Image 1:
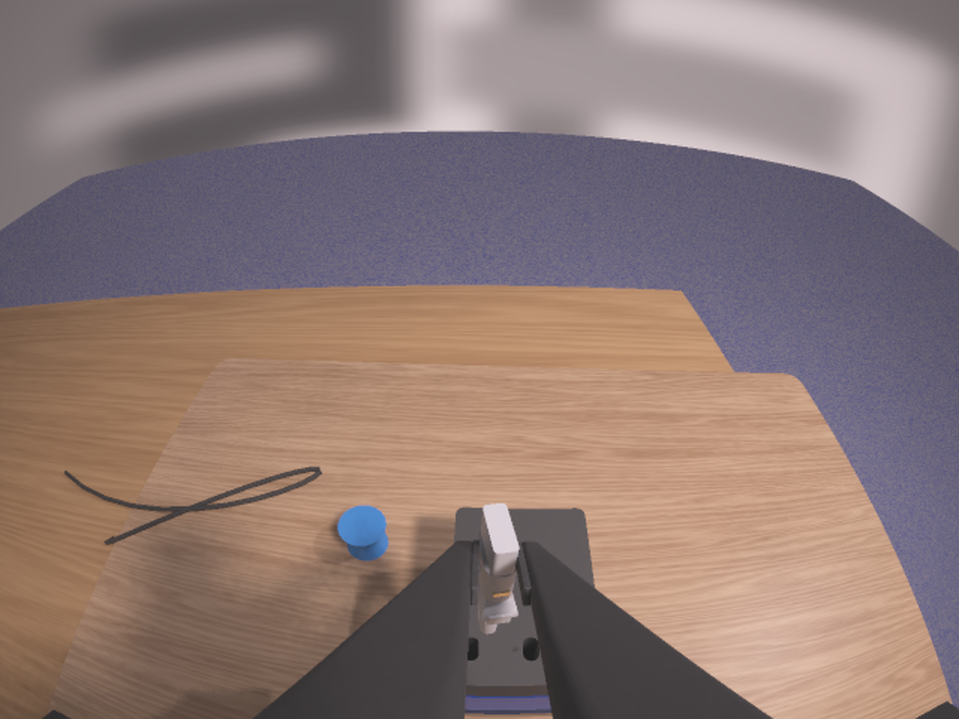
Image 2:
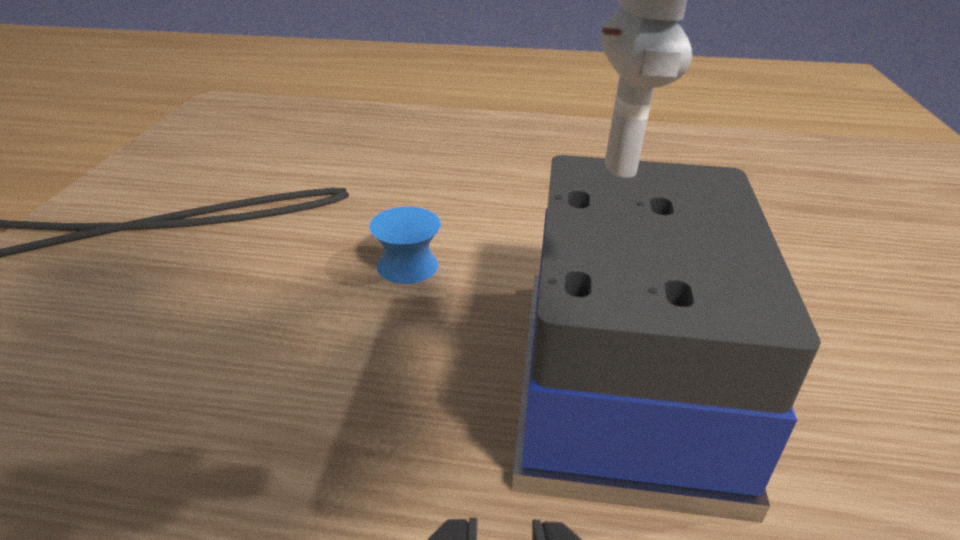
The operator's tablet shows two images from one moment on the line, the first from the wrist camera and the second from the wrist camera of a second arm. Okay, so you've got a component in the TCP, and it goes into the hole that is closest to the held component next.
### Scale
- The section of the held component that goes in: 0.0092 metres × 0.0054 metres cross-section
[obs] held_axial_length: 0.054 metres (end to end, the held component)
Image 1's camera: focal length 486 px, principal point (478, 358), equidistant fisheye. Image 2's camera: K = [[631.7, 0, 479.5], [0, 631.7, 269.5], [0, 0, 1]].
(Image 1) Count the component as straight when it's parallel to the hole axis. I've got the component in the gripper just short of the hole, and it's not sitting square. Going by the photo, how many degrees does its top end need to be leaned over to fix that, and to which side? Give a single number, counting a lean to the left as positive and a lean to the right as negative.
2°
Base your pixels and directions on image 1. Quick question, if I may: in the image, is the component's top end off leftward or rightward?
It is off 2° rightward.
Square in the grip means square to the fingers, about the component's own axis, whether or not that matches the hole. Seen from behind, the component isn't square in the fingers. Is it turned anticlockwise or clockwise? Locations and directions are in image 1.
anticlockwise
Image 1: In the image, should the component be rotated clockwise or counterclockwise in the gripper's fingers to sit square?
clockwise
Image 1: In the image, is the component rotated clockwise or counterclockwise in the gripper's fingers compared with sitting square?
counterclockwise
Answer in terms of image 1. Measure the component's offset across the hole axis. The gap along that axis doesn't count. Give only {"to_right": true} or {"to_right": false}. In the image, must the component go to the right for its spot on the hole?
{"to_right": false}
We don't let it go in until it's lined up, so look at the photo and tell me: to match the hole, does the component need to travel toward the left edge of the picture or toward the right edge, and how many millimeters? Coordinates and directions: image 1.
Toward the left edge, 5.2 mm
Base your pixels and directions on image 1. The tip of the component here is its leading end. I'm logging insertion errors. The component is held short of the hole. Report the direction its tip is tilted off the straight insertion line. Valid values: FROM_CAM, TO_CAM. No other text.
TO_CAM
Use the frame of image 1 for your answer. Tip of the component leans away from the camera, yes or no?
No
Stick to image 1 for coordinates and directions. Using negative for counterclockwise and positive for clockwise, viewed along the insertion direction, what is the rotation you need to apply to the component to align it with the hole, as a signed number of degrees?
+12°
